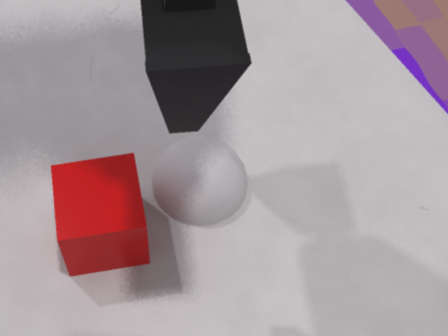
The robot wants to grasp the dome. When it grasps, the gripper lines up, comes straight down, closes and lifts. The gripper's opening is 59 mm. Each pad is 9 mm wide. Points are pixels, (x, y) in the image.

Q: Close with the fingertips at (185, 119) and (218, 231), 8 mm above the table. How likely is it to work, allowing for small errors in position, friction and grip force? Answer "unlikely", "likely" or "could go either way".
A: could go either way
